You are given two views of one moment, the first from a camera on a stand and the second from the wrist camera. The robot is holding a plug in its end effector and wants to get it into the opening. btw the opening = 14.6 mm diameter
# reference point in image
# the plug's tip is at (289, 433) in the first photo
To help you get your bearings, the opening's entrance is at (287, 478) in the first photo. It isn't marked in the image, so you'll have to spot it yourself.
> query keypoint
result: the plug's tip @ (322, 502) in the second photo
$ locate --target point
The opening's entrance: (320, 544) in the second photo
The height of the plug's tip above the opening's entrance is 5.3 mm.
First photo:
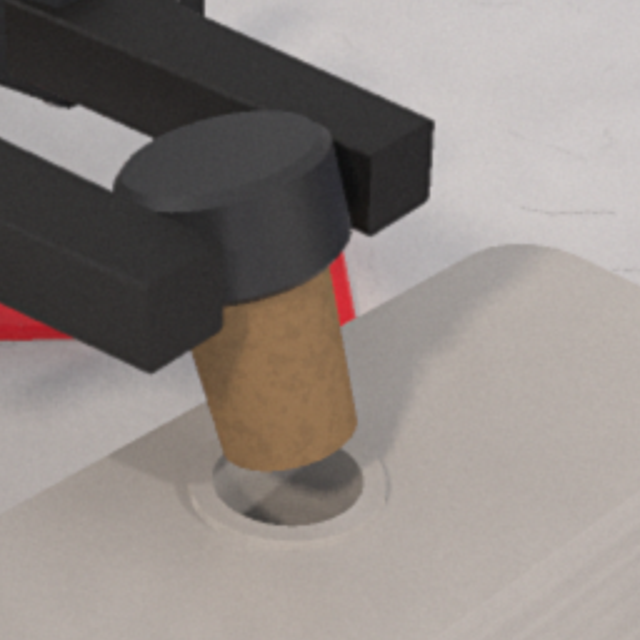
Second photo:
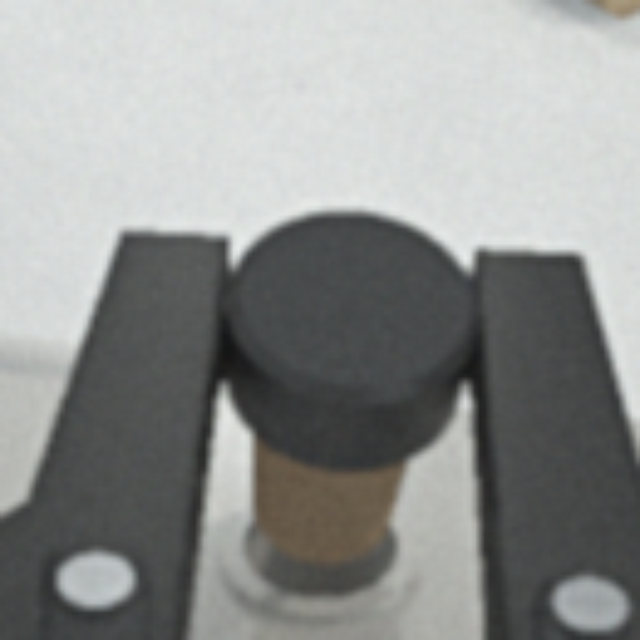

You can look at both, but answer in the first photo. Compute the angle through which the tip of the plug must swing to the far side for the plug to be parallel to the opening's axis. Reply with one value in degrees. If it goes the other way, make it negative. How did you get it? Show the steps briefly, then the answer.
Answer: If it were straight, the plug would be seen about 54° from end-on
It's seen about 61° from end-on
Its top leans 61 - 54 = 7° to the far side, so its tip points to the near side
=> 7
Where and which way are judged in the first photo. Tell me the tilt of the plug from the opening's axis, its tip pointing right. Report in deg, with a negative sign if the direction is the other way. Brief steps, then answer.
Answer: Tip at (289, 433)
20 mm back along its center line: (242, 247)
If it were straight, that would be at (298, 254)
The difference has a component of 55.8 px left
At about 11.04 px/mm, that's 55.8 / 11.04 = 5.1 mm
Its top leans asin(5.1 / 20) = 15° that way, so its tip points right
=> 15
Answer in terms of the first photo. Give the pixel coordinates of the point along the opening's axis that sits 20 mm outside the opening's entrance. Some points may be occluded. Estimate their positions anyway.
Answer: (296, 303)
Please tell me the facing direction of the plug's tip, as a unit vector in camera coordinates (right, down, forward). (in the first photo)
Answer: [0.21, 0.89, 0.39]
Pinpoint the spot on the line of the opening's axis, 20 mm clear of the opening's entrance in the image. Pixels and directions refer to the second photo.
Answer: (325, 374)
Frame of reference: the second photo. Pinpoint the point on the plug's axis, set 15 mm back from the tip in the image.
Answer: (337, 405)
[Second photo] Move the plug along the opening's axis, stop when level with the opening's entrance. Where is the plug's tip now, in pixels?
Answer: (320, 544)
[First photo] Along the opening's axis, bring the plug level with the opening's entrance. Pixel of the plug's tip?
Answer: (287, 478)
